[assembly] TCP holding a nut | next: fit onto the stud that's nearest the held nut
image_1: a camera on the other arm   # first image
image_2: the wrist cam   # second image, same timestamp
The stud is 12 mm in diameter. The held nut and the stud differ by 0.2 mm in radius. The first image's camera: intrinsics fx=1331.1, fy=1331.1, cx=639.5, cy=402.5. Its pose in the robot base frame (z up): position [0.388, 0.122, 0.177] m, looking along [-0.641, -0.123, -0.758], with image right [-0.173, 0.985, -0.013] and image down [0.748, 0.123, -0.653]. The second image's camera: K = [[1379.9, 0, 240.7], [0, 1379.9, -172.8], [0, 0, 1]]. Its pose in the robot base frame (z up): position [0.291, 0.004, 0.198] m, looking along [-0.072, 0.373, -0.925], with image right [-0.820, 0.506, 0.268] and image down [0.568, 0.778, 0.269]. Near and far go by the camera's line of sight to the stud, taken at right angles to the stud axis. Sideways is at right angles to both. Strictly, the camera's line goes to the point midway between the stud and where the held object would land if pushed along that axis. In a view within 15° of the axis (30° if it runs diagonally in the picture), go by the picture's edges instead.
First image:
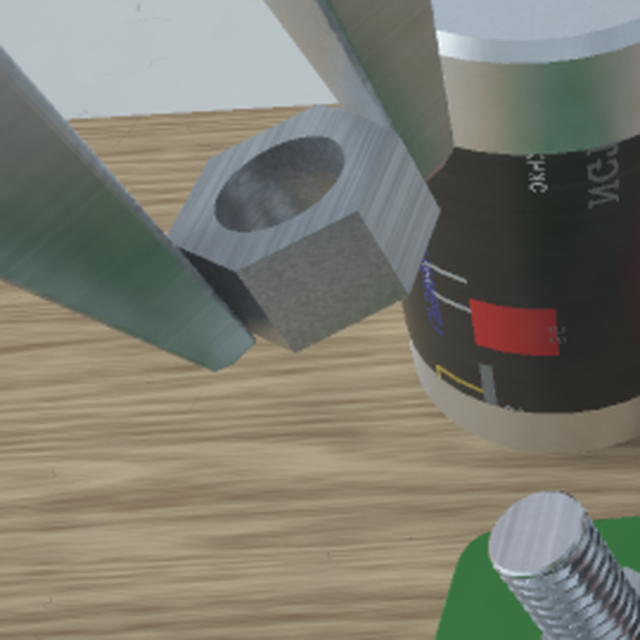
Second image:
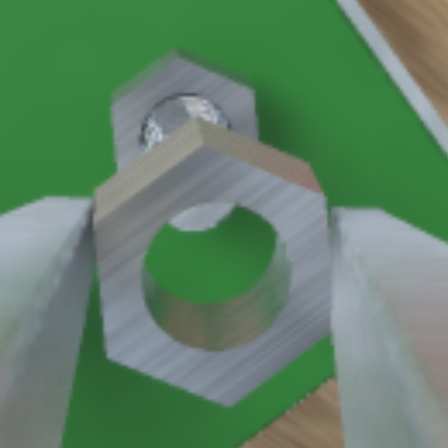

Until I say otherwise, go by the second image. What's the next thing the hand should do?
Swing the nut's rear end 3° toward the top of the picture, pivoting on its leading end. Shift the nut 5 mm toward the bottom of the picture. Then push it straight on.

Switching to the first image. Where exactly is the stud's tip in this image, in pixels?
(535, 530)

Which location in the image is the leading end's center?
(333, 267)

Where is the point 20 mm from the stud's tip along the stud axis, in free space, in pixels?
(454, 412)

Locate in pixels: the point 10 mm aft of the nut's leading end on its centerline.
(280, 184)

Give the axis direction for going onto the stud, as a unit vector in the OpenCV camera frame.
[0.35, 0.65, 0.68]

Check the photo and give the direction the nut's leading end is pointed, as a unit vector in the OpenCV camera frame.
[0.30, 0.65, 0.70]

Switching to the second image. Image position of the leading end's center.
(208, 235)

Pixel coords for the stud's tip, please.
(193, 182)

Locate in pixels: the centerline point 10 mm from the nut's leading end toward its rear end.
(216, 276)

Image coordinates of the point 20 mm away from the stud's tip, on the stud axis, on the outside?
(201, 230)

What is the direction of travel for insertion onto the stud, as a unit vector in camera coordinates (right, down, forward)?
[-0.08, 0.01, 1.00]

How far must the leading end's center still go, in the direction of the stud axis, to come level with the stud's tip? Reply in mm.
38 mm

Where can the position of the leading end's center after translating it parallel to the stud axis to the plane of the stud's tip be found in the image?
(191, 141)

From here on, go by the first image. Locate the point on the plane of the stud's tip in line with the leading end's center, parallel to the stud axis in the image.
(506, 515)

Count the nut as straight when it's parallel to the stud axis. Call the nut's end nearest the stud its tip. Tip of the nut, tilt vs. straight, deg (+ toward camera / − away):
-2°

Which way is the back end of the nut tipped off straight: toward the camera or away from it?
The back end is tipped toward the camera.
